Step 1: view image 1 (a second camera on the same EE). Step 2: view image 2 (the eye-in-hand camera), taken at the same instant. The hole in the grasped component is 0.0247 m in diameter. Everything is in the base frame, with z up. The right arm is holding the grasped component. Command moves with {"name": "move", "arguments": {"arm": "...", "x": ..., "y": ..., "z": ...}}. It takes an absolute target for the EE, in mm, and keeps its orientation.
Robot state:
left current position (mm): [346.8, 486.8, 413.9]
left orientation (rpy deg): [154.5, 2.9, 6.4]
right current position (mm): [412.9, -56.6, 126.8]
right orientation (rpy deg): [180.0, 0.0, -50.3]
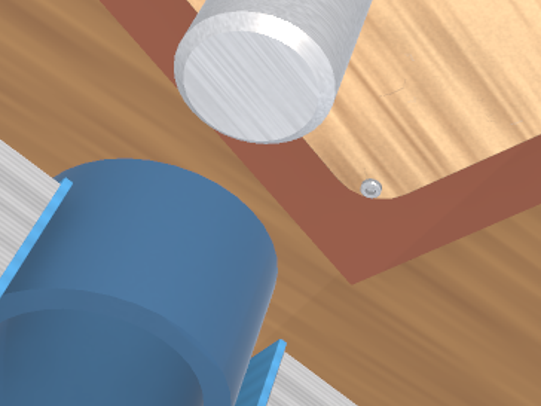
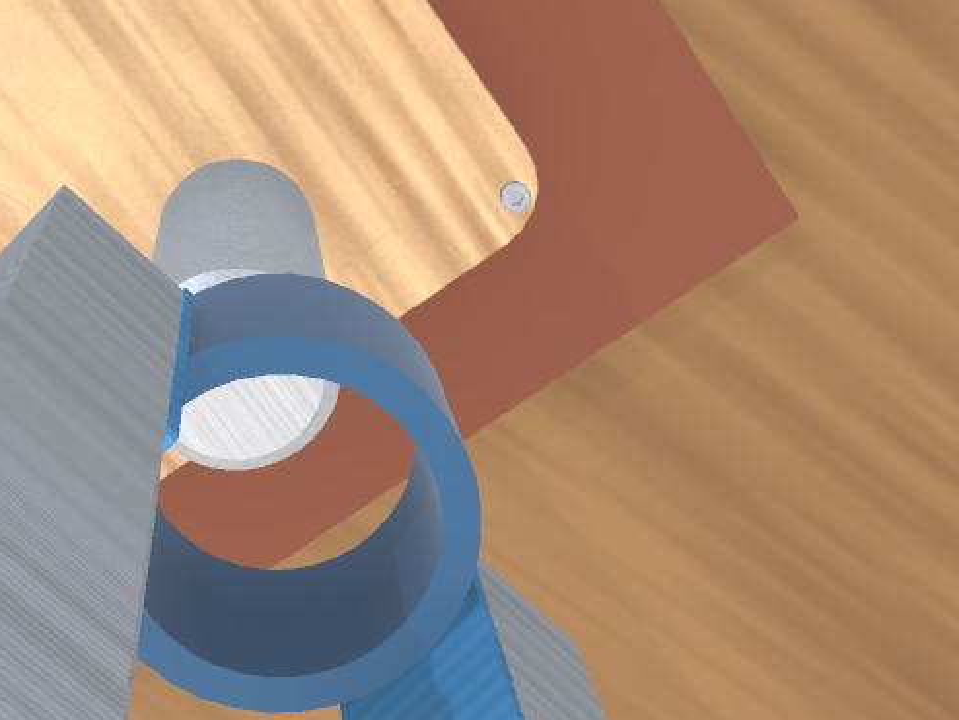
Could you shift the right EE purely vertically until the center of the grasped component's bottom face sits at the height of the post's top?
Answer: {"name": "move", "arguments": {"arm": "right", "x": 412.9, "y": -56.6, "z": 96.6}}
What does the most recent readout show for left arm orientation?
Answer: [154.5, 2.9, 6.4]
